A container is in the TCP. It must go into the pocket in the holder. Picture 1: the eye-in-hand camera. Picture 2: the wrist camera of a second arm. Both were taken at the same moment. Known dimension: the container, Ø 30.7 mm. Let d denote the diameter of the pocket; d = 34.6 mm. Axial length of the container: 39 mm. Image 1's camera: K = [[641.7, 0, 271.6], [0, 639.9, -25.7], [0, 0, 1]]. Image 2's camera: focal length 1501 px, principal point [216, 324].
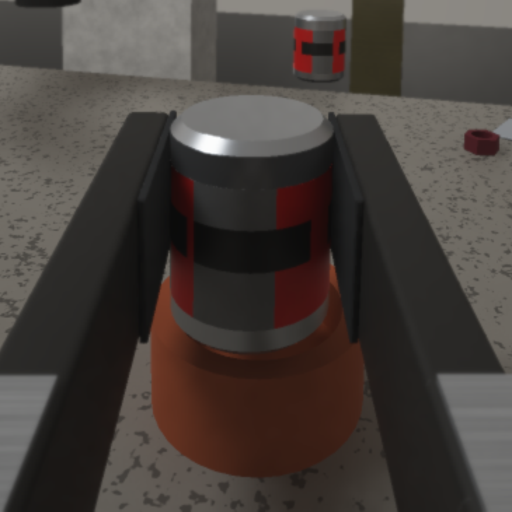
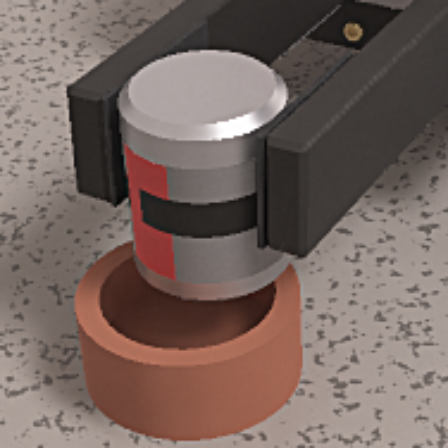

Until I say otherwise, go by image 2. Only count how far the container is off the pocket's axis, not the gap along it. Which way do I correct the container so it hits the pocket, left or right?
left
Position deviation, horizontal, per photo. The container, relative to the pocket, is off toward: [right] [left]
Right
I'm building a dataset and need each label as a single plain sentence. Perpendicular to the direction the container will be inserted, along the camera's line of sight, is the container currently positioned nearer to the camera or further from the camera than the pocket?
It is positioned further from the camera.
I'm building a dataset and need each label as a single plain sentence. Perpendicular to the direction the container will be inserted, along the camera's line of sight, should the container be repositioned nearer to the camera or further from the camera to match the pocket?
It should be repositioned nearer to the camera.
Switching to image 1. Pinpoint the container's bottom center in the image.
[249, 307]
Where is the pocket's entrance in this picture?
[258, 302]
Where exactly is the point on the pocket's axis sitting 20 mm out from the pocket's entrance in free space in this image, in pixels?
[260, 210]
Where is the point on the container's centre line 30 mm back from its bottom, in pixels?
[251, 159]
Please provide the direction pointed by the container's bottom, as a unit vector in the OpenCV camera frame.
[-0.02, 0.99, 0.10]
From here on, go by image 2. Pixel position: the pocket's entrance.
[187, 293]
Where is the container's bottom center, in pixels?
[213, 260]
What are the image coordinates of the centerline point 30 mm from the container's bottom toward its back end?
[204, 127]
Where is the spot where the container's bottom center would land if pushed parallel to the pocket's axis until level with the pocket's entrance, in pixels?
[214, 275]
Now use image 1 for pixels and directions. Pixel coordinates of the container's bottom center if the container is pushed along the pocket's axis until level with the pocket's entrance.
[249, 325]
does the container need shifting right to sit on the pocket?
yes
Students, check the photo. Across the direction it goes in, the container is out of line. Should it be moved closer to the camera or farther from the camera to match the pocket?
Farther
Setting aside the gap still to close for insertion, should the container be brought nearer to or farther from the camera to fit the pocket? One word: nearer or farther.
farther
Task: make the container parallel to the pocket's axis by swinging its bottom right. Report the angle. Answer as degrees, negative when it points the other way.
0.0
